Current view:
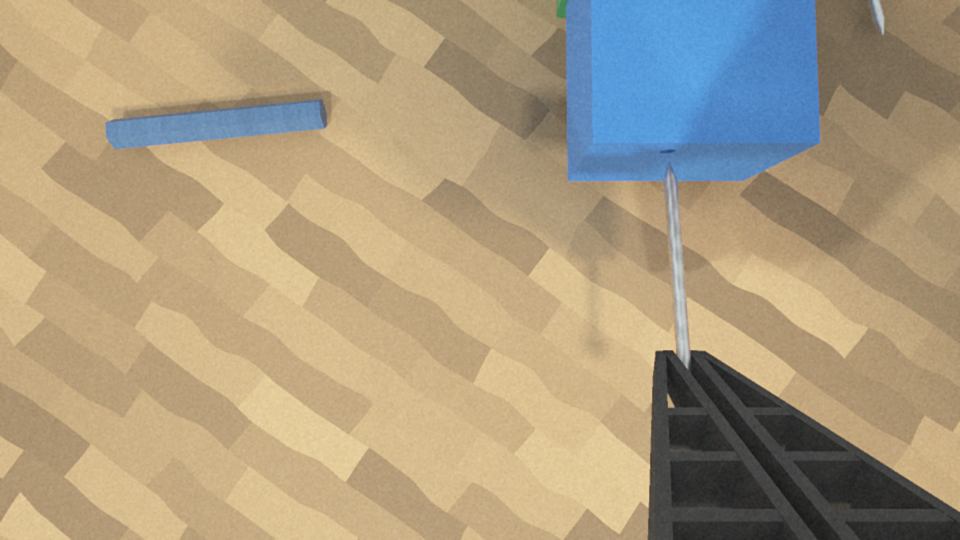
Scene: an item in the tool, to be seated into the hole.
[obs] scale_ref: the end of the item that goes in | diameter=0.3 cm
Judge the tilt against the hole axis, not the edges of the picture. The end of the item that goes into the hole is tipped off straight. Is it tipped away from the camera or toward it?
away
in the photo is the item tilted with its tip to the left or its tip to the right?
left
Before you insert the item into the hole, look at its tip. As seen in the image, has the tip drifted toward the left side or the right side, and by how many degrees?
The left side, 3 degrees
